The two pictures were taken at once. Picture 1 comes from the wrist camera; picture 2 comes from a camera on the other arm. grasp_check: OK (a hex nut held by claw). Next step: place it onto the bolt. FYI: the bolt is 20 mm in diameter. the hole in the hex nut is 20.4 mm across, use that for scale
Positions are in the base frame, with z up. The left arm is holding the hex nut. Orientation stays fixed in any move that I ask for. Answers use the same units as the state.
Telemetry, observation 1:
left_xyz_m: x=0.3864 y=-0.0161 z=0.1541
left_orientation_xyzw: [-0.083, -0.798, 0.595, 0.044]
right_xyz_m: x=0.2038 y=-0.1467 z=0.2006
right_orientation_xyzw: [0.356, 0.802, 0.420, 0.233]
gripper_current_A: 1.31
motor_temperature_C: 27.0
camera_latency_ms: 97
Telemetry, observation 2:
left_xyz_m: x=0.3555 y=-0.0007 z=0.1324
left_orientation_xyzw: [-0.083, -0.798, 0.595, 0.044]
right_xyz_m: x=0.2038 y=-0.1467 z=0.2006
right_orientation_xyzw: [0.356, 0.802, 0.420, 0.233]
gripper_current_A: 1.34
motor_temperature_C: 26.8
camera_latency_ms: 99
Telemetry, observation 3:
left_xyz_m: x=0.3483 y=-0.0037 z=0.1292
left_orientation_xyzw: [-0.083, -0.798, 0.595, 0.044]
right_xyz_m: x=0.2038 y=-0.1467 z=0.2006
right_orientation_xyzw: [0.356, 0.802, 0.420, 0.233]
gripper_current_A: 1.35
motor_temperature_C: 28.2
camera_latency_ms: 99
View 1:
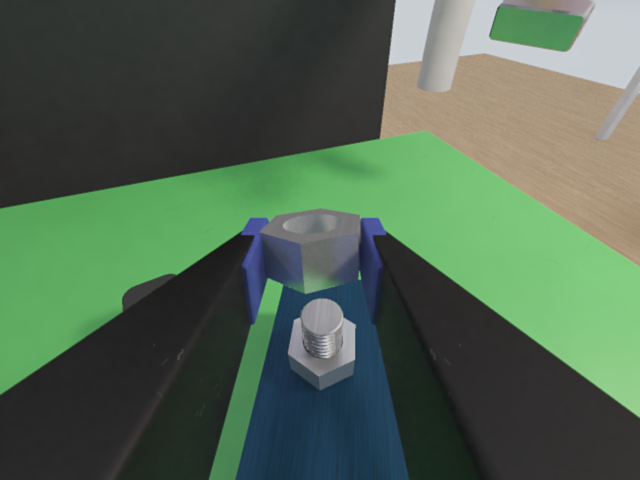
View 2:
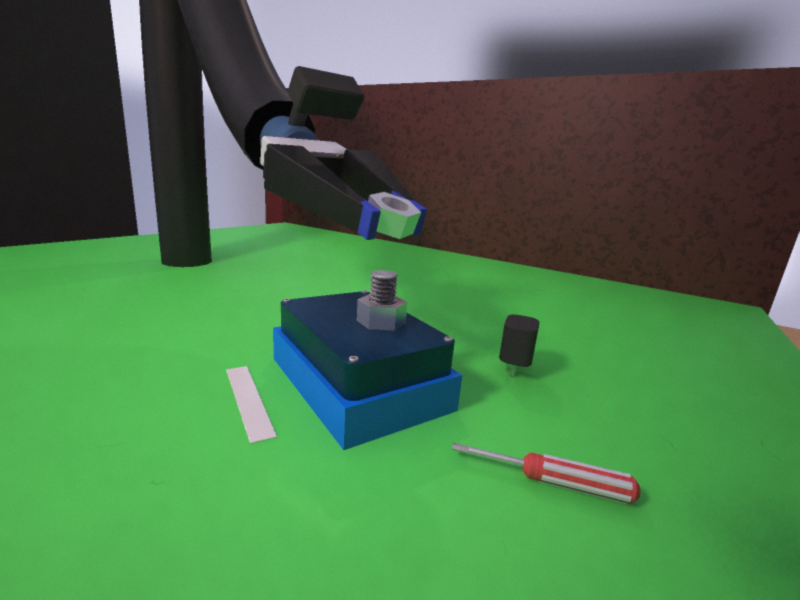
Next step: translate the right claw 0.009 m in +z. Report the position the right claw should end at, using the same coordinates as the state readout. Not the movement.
x=0.2038 y=-0.1467 z=0.2096
